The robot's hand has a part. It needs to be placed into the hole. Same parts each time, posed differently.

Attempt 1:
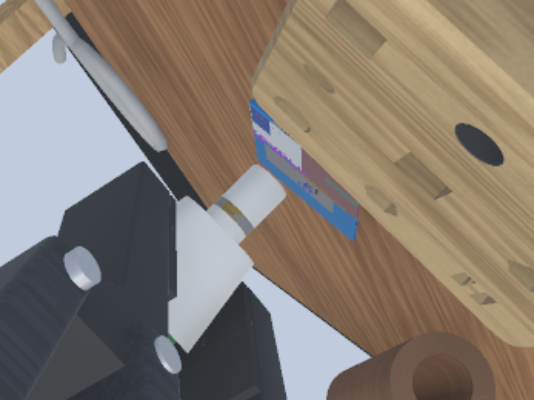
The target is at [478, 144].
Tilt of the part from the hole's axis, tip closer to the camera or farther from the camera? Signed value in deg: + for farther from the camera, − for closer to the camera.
-2
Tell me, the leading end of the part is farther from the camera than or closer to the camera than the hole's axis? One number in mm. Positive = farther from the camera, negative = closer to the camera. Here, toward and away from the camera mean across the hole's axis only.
27
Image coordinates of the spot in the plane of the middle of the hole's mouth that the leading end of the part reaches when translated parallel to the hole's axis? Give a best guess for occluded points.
[340, 109]
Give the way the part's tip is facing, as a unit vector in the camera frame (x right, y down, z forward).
[0.71, -0.68, 0.16]

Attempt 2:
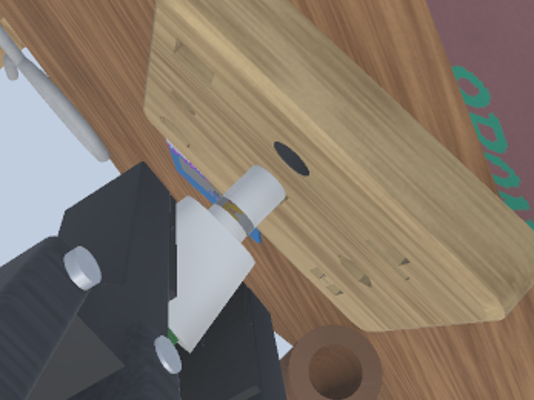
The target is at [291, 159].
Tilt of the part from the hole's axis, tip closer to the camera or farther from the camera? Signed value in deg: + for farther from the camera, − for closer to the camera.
0
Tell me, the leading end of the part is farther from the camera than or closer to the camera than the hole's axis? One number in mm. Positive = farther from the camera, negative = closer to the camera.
0
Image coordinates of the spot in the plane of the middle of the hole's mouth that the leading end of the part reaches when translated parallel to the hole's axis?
[291, 159]
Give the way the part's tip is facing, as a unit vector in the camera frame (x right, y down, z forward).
[0.71, -0.68, 0.21]

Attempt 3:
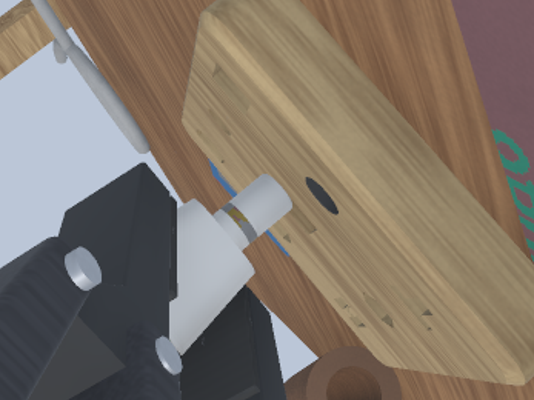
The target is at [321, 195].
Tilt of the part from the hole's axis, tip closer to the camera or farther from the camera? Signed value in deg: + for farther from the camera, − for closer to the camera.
1
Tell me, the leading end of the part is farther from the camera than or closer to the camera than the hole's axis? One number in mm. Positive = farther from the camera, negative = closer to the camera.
1
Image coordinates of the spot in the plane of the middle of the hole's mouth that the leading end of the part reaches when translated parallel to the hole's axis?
[300, 172]
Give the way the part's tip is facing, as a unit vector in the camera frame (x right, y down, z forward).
[0.77, -0.62, 0.17]

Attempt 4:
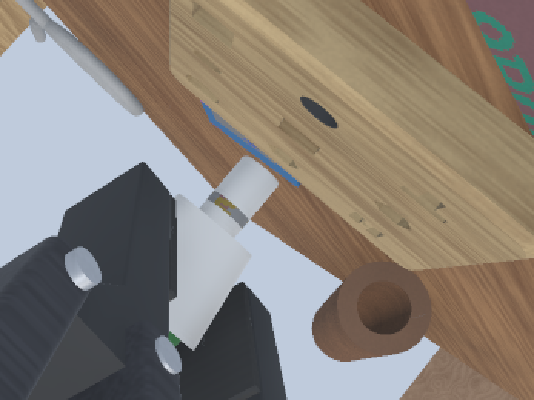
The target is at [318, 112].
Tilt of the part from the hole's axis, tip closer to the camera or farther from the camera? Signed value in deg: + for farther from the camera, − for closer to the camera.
0
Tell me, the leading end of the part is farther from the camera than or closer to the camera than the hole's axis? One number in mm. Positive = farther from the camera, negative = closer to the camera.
-1
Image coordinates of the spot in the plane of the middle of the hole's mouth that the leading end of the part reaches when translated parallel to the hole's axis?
[314, 107]
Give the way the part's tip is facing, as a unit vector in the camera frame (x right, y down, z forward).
[0.65, -0.75, 0.13]

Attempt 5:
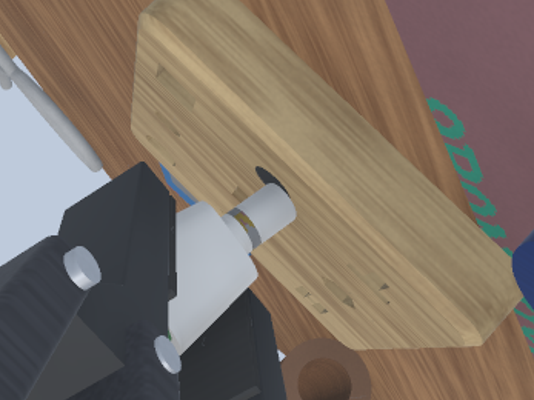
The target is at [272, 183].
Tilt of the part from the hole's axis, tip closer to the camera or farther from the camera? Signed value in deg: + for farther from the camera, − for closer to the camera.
6
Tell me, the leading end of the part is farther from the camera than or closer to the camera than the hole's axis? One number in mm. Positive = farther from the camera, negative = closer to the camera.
1
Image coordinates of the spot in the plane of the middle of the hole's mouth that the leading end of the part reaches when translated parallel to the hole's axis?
[285, 197]
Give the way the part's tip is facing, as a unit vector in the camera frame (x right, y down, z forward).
[0.80, -0.53, 0.29]

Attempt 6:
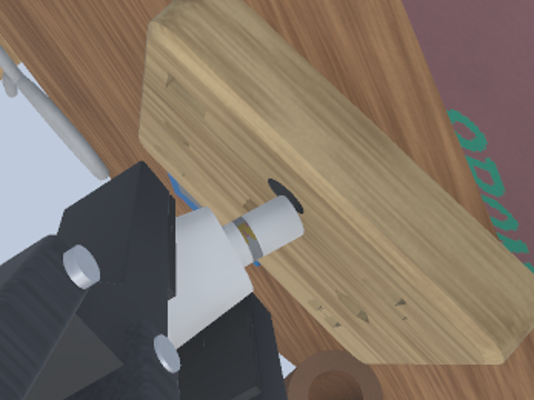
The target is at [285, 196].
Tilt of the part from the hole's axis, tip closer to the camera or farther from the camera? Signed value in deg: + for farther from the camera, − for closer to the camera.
-2
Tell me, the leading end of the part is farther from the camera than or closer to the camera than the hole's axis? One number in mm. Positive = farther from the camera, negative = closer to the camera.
1
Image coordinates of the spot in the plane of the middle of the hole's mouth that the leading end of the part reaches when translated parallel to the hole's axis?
[297, 209]
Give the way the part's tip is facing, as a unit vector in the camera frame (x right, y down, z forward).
[0.88, -0.46, 0.12]

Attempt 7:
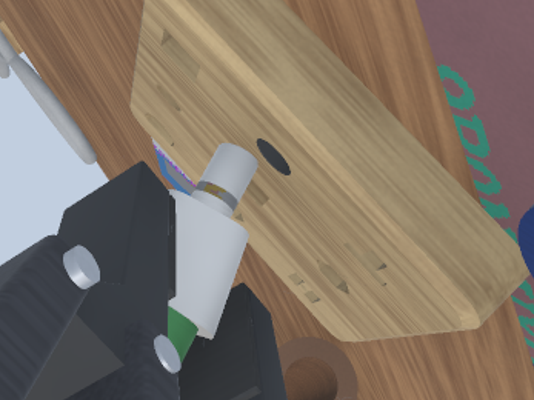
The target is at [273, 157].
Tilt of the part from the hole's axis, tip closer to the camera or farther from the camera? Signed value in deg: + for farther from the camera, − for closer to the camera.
5
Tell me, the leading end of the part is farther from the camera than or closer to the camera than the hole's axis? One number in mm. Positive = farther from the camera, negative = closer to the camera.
3
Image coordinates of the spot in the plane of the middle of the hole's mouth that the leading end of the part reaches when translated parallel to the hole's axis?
[252, 142]
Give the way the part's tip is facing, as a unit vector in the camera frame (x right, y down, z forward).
[0.48, -0.82, 0.32]

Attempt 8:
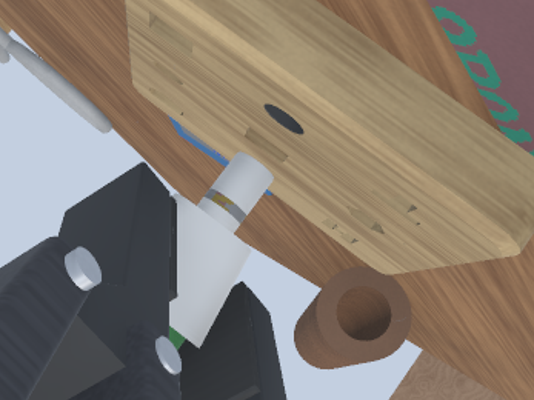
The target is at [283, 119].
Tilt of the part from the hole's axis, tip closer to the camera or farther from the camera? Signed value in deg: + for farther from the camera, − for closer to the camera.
0
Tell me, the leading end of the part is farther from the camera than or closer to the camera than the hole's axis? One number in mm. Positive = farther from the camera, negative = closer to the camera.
3
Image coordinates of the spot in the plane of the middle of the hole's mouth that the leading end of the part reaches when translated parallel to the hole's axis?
[285, 126]
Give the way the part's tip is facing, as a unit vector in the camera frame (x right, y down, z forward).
[0.61, -0.78, 0.16]
